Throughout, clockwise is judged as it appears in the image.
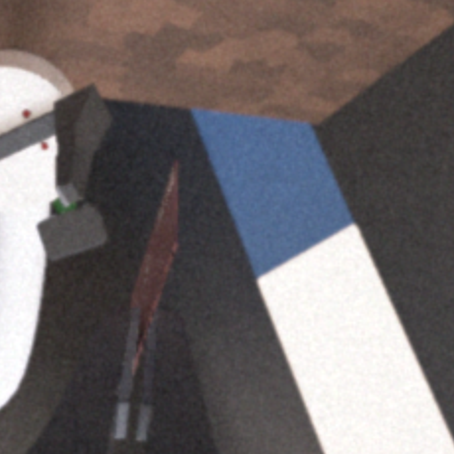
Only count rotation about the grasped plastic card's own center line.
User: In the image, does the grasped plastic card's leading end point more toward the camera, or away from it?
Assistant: Away
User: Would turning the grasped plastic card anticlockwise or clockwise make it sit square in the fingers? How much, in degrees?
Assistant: Anticlockwise, 10.7°
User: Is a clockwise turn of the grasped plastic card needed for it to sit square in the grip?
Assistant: No
